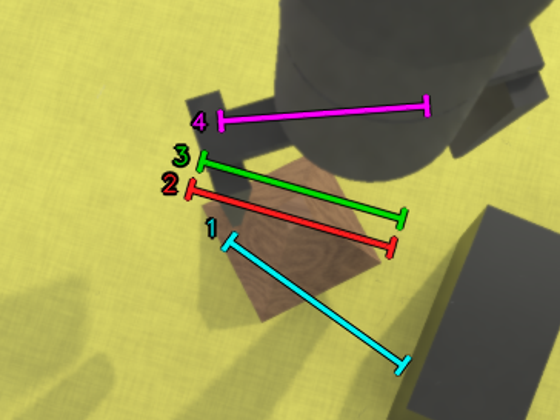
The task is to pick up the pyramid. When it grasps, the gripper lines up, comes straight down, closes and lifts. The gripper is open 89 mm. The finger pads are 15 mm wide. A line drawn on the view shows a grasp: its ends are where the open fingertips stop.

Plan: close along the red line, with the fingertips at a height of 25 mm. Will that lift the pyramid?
No
